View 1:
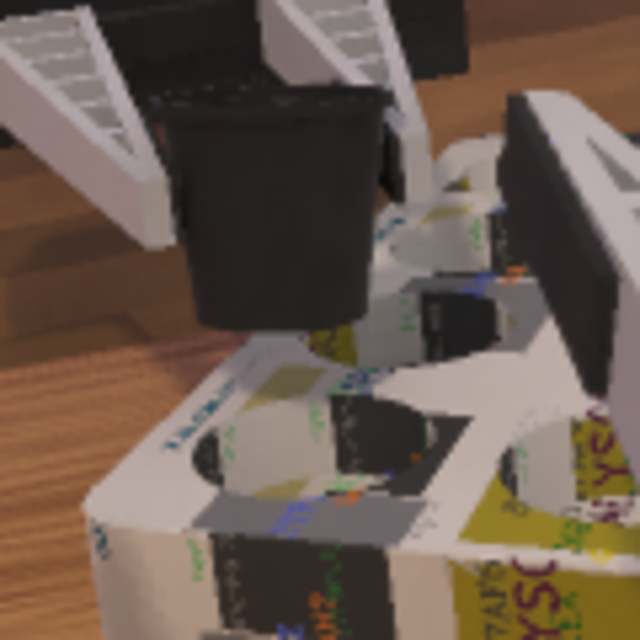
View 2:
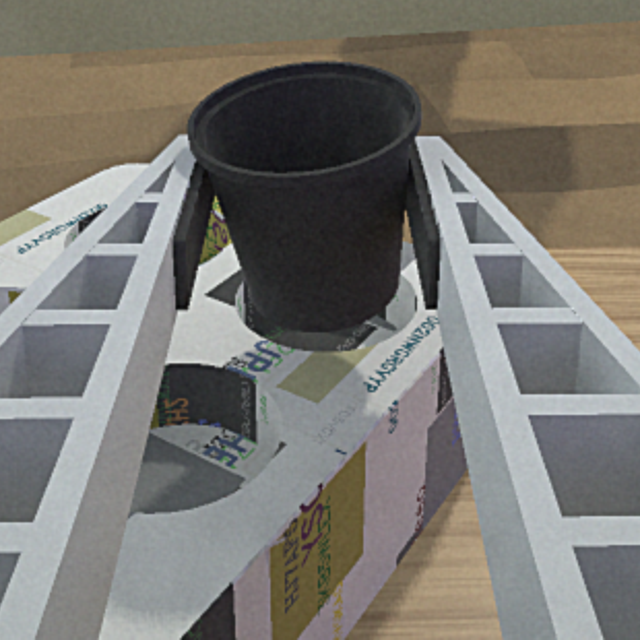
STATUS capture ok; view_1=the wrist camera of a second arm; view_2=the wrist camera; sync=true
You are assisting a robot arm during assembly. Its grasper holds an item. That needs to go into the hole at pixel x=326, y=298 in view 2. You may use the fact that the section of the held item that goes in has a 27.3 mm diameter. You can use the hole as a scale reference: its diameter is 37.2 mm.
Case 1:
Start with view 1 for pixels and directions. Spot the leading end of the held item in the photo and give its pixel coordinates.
(281, 314)

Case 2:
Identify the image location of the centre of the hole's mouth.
(312, 443)

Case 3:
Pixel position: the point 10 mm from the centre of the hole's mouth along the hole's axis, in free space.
(305, 381)

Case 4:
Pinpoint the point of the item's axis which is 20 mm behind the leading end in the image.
(276, 190)

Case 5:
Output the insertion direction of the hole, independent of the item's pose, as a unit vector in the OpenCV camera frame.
[0.13, 0.97, 0.22]

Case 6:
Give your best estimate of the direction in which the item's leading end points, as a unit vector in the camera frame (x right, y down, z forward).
[0.04, 0.99, 0.09]

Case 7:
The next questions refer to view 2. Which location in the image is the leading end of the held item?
(324, 282)

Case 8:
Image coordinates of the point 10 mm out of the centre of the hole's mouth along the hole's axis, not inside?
(326, 255)

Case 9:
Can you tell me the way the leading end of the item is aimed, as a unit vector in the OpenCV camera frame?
[0.08, 0.86, 0.51]

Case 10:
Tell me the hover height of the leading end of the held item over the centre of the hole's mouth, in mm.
15

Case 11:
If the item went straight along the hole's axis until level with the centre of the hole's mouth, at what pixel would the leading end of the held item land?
(324, 349)

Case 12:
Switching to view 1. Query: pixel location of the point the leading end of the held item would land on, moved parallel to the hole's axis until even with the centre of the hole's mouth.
(292, 400)

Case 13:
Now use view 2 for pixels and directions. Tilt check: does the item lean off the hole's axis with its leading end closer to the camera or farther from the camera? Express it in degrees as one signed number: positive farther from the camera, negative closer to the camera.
7

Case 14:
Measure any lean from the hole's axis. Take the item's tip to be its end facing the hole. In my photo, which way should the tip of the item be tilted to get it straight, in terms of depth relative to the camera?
Toward the camera

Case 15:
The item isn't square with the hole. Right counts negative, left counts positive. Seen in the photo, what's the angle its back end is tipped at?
6°

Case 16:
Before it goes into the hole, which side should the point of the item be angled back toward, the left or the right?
It should be angled back toward the left.

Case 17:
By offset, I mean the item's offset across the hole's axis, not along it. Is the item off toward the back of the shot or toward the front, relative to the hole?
Toward the front

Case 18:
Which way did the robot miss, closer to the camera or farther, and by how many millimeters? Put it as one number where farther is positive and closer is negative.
-18 mm

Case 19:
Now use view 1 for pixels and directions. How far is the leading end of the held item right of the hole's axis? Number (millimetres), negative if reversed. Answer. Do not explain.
-2

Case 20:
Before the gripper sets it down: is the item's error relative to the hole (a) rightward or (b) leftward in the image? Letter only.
b

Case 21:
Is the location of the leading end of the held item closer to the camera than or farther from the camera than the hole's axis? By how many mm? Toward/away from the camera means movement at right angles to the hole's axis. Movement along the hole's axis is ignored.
18 mm farther

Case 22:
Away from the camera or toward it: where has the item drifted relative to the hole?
Away from it
